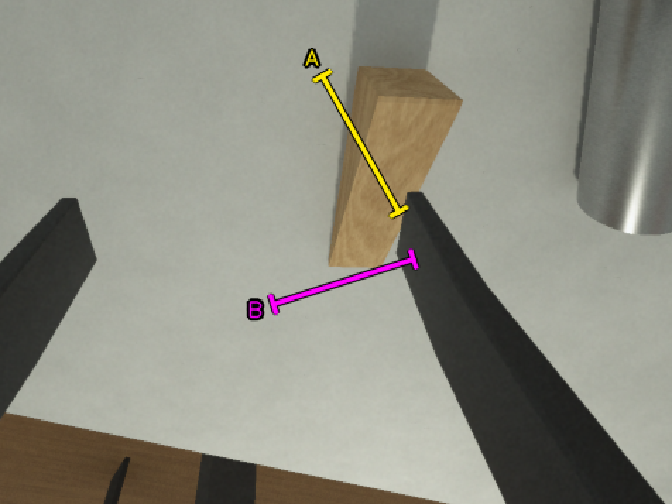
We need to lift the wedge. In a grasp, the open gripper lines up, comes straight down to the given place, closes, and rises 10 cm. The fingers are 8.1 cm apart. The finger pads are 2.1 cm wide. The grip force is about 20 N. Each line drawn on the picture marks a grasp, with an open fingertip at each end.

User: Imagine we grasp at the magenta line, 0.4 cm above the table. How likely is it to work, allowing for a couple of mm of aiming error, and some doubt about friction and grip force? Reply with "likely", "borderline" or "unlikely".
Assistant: unlikely
